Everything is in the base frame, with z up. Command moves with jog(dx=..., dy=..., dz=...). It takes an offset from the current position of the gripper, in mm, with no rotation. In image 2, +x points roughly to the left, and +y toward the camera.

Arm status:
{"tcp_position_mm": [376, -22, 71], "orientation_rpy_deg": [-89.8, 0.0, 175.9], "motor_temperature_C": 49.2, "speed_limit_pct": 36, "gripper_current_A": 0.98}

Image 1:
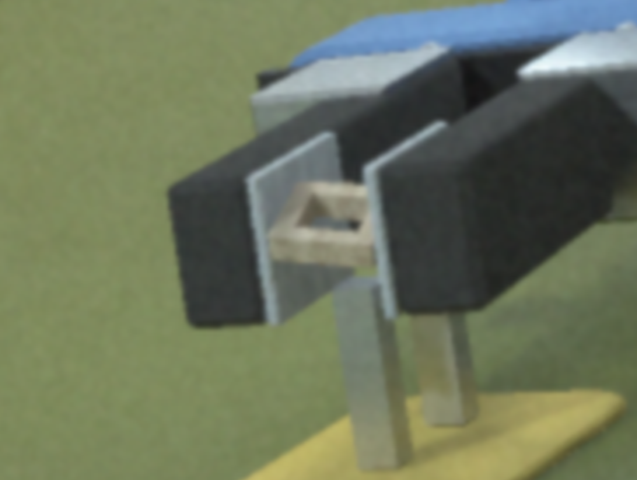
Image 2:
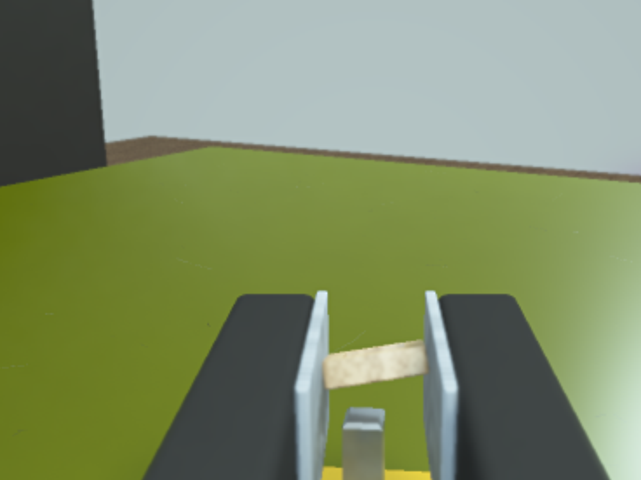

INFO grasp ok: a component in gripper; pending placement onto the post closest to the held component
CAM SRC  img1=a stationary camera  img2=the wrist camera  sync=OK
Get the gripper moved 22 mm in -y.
jog(dx=0, dy=-22, dz=0)
